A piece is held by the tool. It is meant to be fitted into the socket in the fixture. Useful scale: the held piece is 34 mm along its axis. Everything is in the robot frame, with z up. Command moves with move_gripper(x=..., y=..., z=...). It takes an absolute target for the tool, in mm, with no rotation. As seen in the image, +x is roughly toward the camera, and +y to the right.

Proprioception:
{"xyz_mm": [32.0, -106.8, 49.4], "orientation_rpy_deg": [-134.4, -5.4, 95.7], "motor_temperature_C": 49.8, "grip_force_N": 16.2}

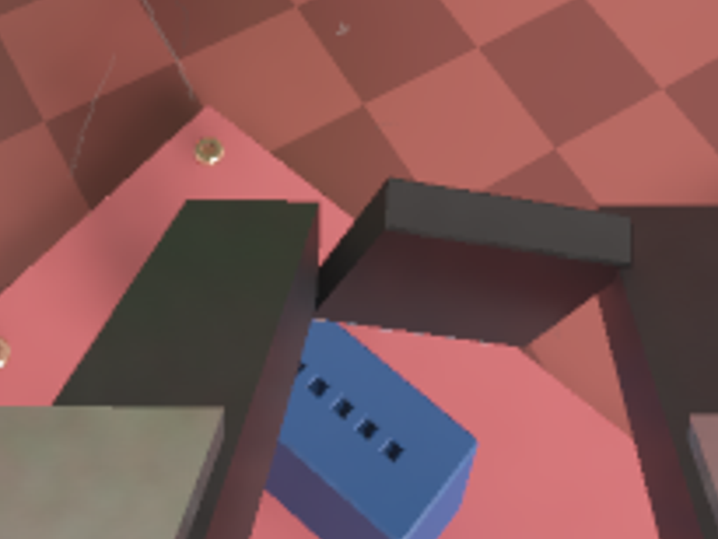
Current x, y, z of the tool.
[32.0, -106.8, 49.4]

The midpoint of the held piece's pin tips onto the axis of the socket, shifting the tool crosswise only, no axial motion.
move_gripper(x=34.3, y=-113.4, z=49.4)

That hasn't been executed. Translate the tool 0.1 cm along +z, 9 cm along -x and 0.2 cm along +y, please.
move_gripper(x=-58.0, y=-104.8, z=50.4)

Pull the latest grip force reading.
16.2 N
